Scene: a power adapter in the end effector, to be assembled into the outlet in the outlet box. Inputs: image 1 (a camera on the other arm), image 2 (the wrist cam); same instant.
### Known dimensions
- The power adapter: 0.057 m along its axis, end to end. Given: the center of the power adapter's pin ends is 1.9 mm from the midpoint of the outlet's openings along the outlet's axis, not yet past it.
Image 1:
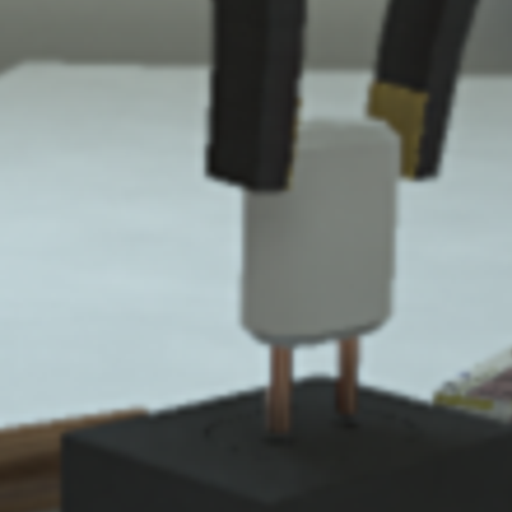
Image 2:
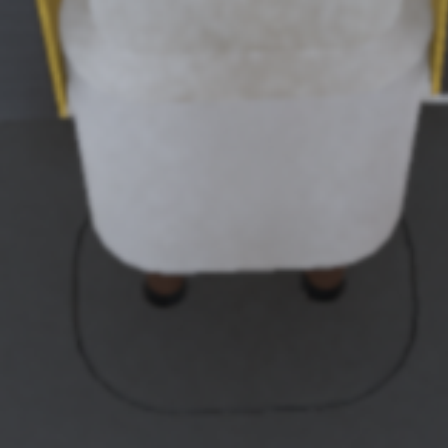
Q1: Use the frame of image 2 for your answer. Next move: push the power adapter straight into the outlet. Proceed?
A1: Yes. It's lined up and straight, so push it straight in.
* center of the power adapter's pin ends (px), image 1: (313, 422)
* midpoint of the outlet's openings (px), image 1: (313, 432)
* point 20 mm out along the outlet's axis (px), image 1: (316, 330)
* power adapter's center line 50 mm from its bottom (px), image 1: (322, 162)
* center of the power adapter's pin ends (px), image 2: (245, 276)
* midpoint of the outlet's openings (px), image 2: (243, 284)
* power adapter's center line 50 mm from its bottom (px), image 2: (245, 39)
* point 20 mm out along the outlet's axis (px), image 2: (243, 204)
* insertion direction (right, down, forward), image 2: [0.04, 0.40, 0.92]
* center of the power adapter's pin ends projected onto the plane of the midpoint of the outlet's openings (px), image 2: (245, 283)
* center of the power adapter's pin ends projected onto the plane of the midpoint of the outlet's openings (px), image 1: (312, 432)
